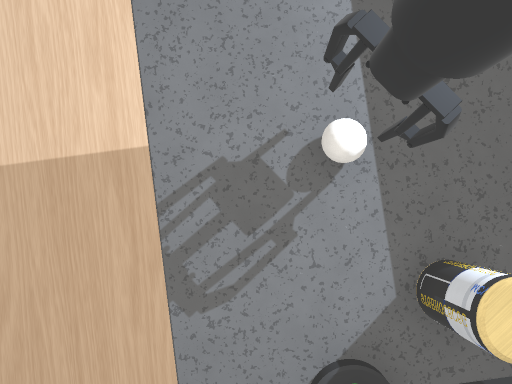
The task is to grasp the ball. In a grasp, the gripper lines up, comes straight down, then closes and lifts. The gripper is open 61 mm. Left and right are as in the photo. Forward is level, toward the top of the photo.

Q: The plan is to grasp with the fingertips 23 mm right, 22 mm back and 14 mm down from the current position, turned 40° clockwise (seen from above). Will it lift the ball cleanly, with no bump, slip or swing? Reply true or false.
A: false
